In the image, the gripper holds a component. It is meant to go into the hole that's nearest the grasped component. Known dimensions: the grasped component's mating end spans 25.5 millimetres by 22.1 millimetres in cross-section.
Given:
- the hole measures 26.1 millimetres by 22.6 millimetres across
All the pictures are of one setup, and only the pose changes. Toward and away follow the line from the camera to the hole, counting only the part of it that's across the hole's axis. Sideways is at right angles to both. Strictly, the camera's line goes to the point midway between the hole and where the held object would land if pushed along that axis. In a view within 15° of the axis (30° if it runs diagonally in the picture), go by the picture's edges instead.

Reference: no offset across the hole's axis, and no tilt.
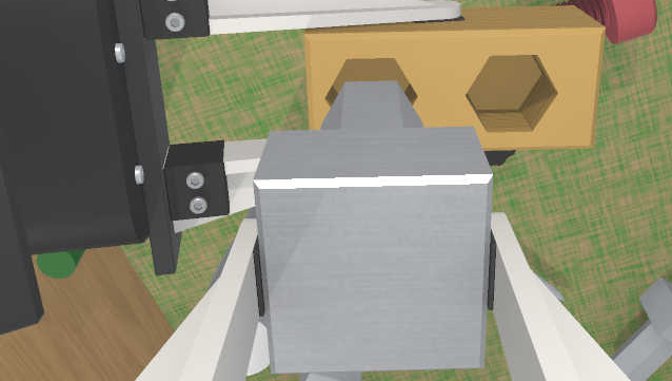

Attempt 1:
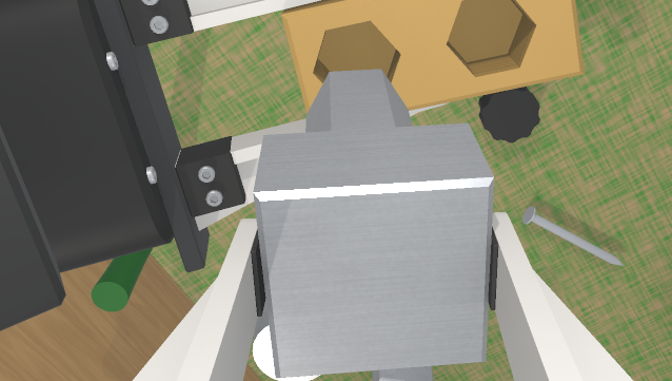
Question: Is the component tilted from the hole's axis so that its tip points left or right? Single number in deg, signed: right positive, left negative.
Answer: -4
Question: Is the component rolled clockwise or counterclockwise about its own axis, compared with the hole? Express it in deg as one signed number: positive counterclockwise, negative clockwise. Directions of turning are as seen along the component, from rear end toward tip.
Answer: -10
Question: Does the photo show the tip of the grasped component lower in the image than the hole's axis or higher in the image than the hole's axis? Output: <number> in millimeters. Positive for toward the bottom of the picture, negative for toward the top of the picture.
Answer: +5.5
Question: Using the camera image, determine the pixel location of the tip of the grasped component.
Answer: [357, 111]
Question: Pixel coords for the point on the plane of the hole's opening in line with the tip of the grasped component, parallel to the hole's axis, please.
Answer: [359, 82]

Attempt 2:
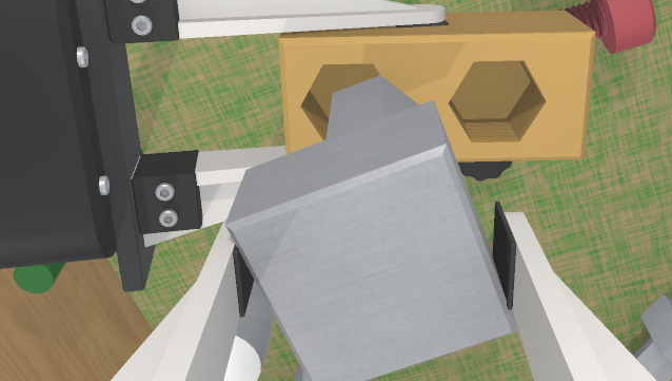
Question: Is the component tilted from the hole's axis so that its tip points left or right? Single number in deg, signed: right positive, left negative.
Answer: -1
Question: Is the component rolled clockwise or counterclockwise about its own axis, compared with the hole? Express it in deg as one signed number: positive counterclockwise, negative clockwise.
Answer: +20
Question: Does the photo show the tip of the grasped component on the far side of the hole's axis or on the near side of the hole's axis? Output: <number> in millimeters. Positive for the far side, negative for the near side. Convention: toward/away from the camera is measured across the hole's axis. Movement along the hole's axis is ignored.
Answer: +0.9
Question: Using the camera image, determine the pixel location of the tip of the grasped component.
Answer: [372, 123]
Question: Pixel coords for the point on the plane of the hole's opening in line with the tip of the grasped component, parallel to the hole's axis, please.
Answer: [372, 109]

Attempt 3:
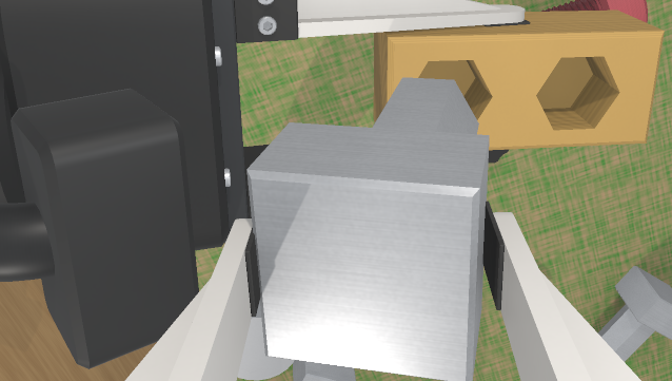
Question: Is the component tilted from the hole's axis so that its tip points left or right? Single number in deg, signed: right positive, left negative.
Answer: +20
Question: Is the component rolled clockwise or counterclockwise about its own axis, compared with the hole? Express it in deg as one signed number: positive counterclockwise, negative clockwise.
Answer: +2
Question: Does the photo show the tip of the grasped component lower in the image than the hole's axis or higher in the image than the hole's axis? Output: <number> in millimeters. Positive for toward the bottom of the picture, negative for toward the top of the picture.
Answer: -3.7
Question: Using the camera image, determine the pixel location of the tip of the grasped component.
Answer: [427, 120]
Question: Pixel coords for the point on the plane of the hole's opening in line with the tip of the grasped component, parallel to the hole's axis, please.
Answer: [409, 87]

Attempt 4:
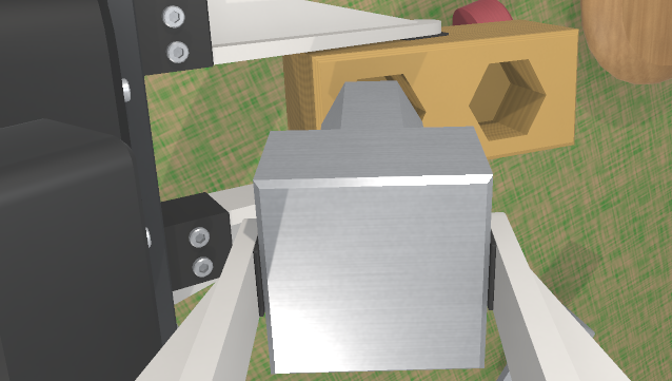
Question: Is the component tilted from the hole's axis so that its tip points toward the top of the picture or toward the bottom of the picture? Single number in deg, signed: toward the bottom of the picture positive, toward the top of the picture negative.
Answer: -17
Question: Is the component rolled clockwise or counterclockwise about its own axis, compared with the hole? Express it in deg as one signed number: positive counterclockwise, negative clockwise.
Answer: 0
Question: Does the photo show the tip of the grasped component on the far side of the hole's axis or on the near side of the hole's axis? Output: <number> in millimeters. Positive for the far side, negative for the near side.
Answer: -6.1
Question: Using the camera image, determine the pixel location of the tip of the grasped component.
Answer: [371, 123]
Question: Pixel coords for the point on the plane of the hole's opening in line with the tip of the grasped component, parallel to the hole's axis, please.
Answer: [359, 115]
